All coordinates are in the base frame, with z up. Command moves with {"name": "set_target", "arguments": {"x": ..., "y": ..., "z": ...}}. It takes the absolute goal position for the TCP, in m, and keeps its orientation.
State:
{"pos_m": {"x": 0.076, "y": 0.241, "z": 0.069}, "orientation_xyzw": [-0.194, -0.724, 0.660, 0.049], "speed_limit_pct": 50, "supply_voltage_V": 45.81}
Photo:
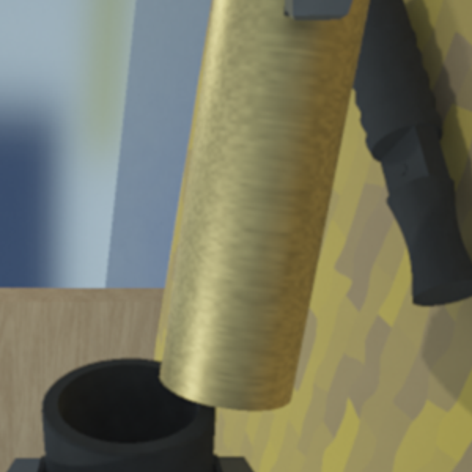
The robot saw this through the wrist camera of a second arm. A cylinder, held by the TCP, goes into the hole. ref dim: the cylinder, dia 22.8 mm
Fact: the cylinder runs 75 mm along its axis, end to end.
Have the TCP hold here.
{"name": "set_target", "arguments": {"x": 0.076, "y": 0.241, "z": 0.069}}
